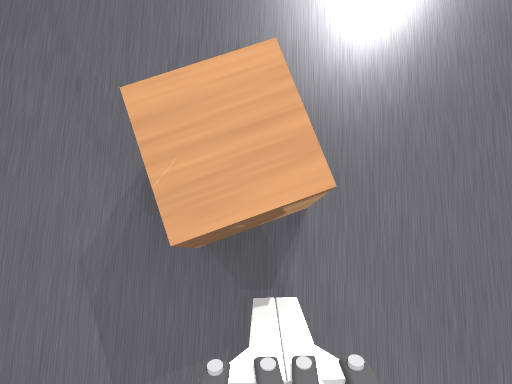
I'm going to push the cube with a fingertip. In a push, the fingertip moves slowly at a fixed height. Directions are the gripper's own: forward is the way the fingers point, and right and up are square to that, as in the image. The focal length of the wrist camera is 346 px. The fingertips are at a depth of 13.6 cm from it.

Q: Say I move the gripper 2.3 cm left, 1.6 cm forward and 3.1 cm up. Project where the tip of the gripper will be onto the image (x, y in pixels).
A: (215, 222)

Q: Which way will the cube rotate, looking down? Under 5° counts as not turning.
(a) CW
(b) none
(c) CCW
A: a

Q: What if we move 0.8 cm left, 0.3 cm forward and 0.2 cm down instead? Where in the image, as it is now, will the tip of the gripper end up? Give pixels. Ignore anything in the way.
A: (253, 309)
